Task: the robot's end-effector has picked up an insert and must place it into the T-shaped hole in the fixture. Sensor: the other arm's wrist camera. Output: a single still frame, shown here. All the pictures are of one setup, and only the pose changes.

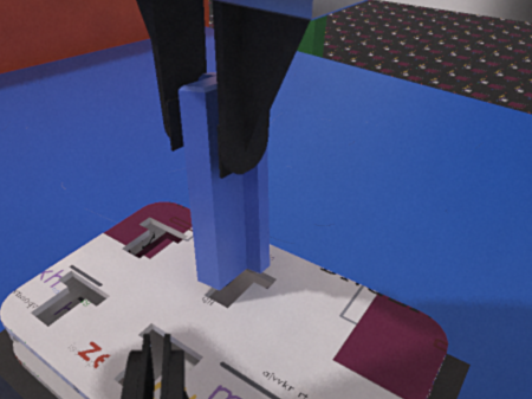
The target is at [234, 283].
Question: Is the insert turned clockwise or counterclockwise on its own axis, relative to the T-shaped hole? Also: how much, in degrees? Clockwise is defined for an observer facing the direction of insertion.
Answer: 0°
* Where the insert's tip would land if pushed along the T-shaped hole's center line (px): [227, 280]

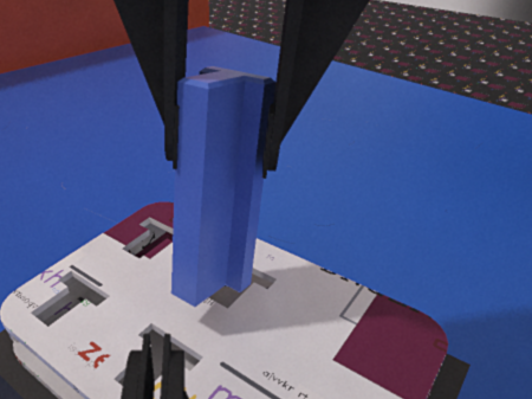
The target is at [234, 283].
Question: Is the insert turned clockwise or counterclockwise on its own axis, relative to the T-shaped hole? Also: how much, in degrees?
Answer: 0°
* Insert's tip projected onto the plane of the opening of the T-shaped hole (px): [205, 308]
